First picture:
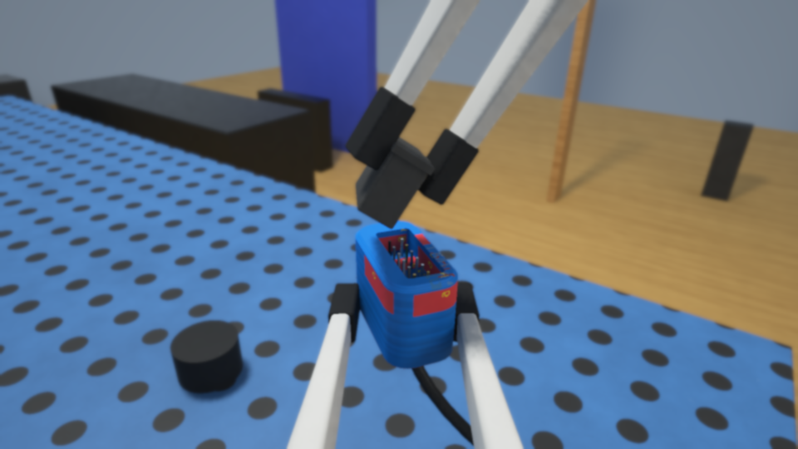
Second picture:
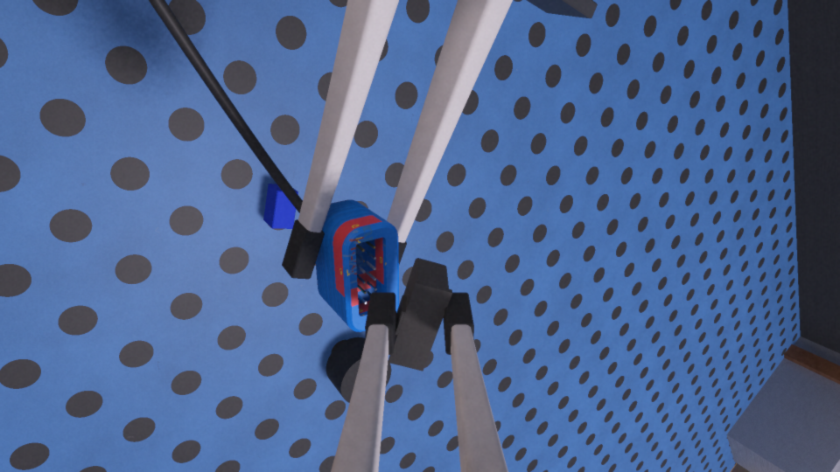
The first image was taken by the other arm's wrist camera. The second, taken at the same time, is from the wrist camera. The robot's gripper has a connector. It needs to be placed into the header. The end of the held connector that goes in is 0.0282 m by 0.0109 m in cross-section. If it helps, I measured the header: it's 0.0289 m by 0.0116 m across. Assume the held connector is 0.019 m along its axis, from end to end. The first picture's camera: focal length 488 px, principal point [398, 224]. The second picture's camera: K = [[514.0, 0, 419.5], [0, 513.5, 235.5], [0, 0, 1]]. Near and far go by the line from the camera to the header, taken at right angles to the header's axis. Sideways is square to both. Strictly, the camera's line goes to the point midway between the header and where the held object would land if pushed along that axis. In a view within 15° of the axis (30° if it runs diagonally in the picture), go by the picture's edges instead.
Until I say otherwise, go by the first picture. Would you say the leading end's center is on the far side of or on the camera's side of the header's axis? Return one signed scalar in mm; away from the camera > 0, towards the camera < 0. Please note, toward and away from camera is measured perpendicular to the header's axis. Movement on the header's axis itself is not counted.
-0.2

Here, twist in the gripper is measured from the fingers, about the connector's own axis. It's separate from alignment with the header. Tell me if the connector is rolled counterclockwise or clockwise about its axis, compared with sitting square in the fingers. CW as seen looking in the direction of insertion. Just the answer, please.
Clockwise

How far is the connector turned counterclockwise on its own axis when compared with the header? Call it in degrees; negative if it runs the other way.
-16.9

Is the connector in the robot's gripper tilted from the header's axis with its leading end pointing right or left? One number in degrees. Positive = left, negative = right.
31.8

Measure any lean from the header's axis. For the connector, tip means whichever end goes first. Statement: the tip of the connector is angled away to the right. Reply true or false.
false

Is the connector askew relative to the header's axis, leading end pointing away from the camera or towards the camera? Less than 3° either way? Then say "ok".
Towards
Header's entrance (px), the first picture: [407, 251]
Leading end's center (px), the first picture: [372, 205]
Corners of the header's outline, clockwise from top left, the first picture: [374, 233], [408, 227], [446, 271], [407, 279]
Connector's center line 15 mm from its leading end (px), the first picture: [400, 160]
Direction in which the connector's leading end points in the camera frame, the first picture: [-0.53, 0.82, 0.21]
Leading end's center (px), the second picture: [419, 296]
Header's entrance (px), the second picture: [372, 277]
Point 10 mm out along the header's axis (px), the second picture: [386, 290]
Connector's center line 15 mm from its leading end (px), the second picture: [419, 321]
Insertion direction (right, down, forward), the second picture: [-0.55, -0.35, 0.76]
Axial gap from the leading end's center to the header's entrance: 15.0 mm
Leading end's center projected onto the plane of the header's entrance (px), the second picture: [396, 278]
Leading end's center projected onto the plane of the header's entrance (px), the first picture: [372, 251]

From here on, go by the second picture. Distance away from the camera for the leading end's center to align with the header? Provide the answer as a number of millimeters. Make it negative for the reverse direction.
-9.0
